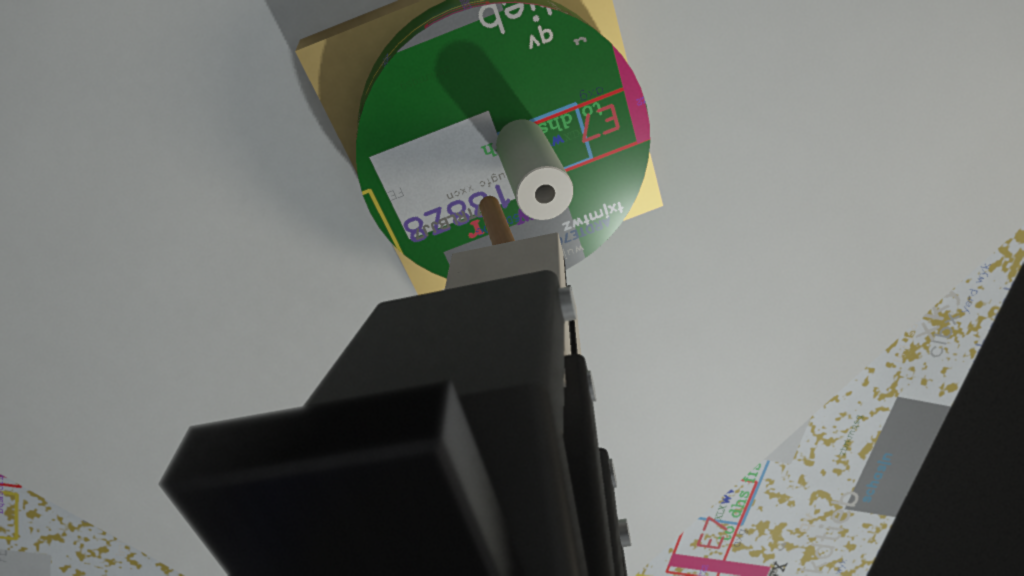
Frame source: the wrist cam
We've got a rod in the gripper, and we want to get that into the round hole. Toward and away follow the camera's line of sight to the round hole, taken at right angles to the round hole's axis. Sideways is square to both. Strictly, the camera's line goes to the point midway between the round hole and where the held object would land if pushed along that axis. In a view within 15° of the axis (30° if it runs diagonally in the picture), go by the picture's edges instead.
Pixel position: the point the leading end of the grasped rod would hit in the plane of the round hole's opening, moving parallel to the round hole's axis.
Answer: (478, 170)
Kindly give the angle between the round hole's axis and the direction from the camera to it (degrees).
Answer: 27
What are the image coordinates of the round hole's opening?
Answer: (545, 194)
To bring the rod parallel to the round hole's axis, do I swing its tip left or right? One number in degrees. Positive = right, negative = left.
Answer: 2
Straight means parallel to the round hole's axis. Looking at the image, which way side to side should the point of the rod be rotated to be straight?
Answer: Right
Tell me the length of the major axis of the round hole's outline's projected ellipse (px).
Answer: 21
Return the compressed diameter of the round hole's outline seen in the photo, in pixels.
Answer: 19
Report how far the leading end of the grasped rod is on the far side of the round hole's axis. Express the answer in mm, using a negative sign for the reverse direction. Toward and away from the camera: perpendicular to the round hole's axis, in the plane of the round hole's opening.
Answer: -15.0
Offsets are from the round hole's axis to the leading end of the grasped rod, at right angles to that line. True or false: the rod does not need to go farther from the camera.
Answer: False
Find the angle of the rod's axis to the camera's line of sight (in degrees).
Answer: 23
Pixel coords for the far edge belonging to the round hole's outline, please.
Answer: (548, 202)
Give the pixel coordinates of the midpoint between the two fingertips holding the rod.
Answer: (515, 282)
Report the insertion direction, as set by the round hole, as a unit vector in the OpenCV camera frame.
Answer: [-0.16, -0.52, 0.84]
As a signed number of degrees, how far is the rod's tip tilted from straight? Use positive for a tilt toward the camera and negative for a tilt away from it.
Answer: -2°
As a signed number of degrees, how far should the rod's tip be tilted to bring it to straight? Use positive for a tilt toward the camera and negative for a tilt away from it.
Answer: +2°
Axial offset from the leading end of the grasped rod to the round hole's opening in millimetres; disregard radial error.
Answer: 23.9 mm
